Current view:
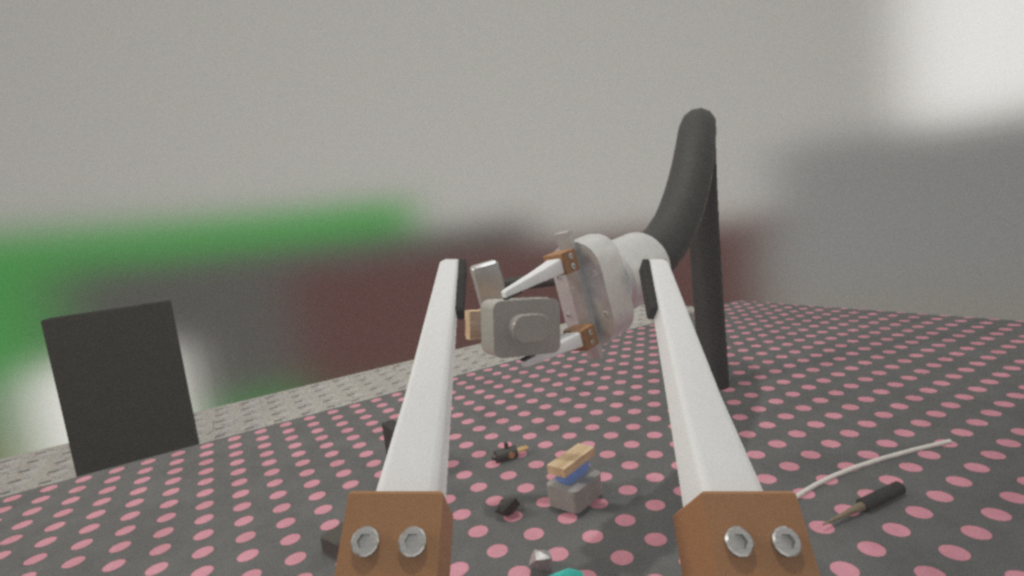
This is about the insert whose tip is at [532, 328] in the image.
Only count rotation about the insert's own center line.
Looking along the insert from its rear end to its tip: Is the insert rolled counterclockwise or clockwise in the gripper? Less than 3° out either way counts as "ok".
counterclockwise

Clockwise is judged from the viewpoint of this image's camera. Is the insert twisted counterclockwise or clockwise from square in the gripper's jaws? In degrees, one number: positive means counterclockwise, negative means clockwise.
-15

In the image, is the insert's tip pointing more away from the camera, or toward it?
toward

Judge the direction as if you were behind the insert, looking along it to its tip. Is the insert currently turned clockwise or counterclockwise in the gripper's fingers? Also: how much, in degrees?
counterclockwise, 15°

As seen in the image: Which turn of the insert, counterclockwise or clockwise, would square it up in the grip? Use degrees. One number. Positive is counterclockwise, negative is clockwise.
+15
